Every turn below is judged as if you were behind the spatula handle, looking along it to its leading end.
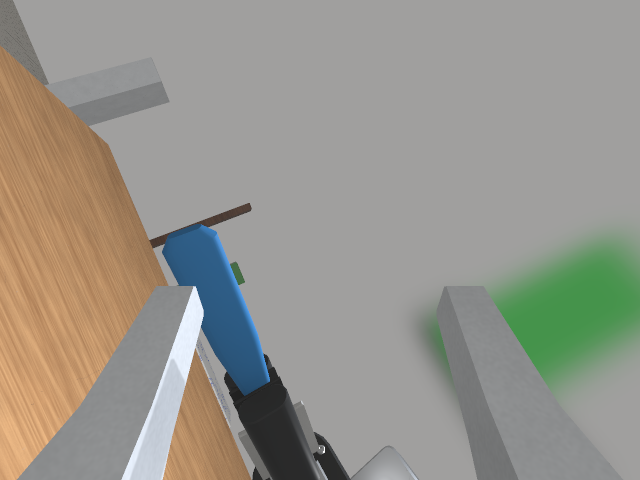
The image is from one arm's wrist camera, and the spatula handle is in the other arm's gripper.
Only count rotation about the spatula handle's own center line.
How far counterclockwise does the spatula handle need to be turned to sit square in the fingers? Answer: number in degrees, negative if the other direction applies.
-5
